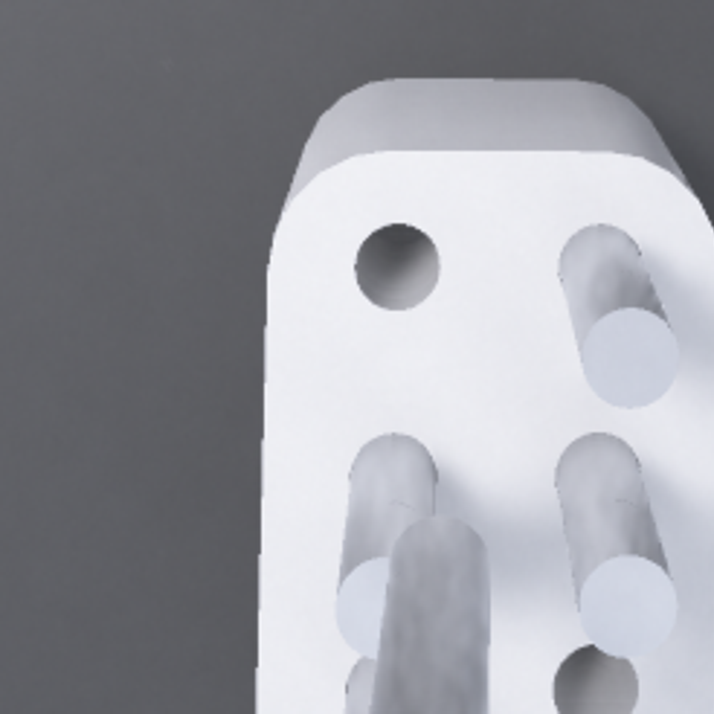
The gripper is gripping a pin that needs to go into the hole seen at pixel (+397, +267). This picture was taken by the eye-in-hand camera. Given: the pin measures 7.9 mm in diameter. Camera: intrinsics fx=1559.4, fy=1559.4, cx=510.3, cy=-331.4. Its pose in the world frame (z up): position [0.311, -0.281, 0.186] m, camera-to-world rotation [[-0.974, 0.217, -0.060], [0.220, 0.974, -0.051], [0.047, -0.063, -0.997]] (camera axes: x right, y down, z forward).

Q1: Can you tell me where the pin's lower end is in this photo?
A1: (439, 567)

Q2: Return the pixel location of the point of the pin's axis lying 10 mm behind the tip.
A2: (434, 638)

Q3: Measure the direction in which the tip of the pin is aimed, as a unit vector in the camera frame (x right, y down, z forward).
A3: [-0.01, 0.06, 1.00]

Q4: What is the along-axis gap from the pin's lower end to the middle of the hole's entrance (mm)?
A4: 24.3

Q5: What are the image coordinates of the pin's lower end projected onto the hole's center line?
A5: (389, 365)

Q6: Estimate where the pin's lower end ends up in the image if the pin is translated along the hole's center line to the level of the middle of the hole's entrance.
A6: (439, 435)

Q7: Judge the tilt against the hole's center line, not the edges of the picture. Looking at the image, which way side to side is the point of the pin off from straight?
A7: Right

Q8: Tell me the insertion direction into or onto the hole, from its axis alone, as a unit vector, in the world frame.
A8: [0.00, 0.00, -1.00]

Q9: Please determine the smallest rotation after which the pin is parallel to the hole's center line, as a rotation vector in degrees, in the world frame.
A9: [-1, -2, 0]

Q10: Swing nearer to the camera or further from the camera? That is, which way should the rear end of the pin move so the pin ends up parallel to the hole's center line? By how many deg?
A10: 0°

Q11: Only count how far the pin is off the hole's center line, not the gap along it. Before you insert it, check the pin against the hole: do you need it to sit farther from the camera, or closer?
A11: Closer

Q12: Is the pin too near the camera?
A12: No
